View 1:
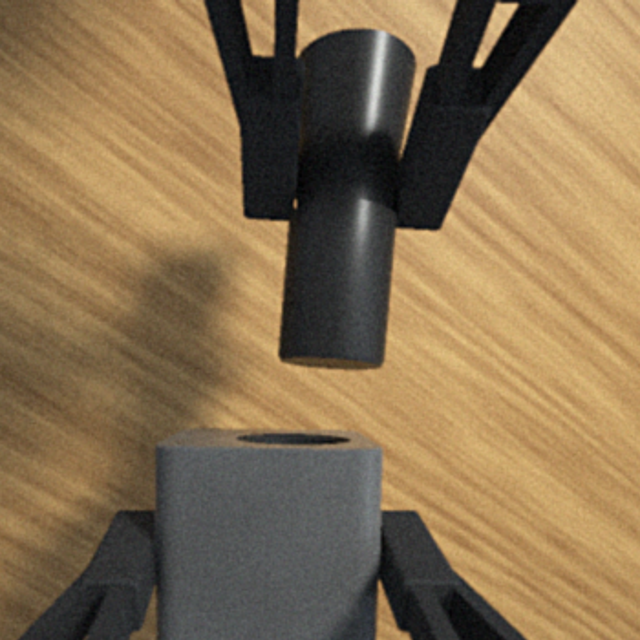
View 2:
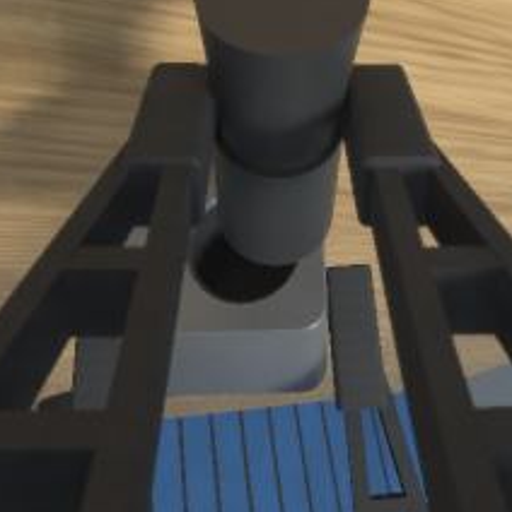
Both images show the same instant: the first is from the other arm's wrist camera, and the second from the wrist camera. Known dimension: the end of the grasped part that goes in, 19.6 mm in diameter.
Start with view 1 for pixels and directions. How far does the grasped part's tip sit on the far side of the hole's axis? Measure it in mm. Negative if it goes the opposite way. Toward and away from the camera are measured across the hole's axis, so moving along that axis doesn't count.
-0.6
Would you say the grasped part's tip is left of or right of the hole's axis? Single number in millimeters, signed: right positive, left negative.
+6.7
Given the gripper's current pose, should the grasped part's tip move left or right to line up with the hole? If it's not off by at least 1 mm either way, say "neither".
left
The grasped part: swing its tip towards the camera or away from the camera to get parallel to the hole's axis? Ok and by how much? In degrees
3.9° away
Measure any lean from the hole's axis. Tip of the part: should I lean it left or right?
Right.
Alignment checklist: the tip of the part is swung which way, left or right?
left
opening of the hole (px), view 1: (293, 438)
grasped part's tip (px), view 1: (330, 364)
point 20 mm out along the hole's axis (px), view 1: (294, 332)
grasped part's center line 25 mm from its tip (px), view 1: (341, 227)
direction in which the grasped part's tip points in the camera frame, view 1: [-0.08, 1.00, 0.04]
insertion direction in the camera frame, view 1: [-0.01, 0.99, 0.10]
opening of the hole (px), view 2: (243, 242)
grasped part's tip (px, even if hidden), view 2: (275, 211)
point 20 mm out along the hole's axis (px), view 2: (233, 191)
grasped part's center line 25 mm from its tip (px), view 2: (277, 124)
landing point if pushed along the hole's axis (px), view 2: (278, 246)
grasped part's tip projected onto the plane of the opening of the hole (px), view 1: (328, 439)
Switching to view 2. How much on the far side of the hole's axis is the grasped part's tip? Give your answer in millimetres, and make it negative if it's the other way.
-1.9
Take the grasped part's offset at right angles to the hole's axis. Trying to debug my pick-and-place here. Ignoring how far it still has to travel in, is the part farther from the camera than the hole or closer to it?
Closer
